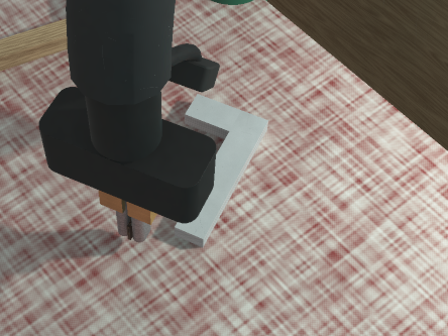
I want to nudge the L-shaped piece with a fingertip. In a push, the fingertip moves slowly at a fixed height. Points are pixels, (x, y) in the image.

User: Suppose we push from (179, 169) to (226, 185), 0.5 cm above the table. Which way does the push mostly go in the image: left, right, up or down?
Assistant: right

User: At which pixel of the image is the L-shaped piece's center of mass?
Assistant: (220, 161)

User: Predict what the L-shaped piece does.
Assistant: It slides, and turns counterclockwise by about 25° (seen from above).
